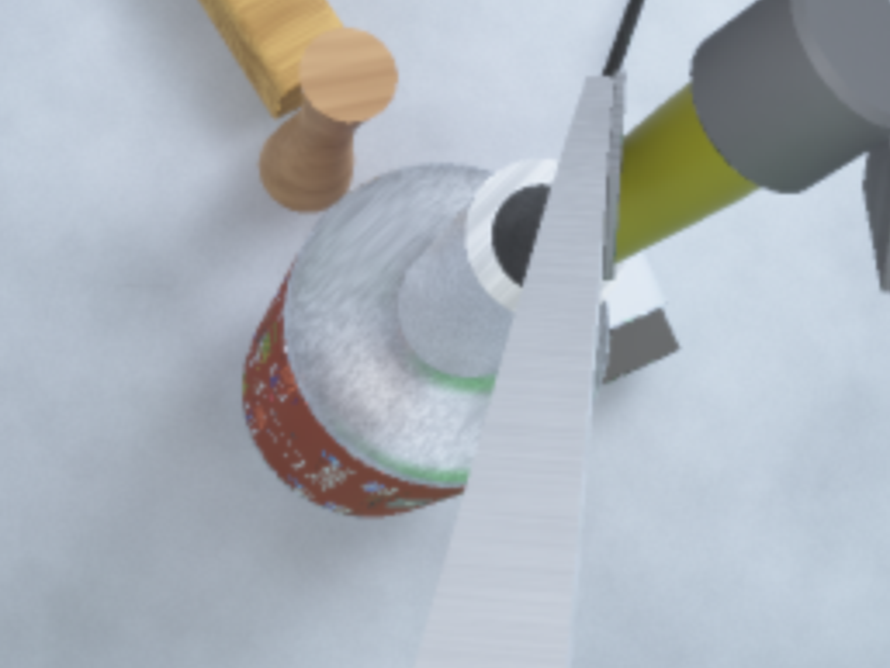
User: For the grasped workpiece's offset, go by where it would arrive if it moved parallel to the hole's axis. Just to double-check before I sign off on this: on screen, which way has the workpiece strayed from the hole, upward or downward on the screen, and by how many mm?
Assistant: Downward, 3 mm
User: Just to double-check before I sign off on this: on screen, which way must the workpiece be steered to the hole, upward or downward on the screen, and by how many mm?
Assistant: Upward, 3 mm
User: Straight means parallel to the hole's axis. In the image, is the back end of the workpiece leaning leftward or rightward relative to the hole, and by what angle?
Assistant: Rightward, 21°
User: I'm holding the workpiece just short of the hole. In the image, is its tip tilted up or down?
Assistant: Down
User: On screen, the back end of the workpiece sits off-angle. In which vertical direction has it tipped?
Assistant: Up
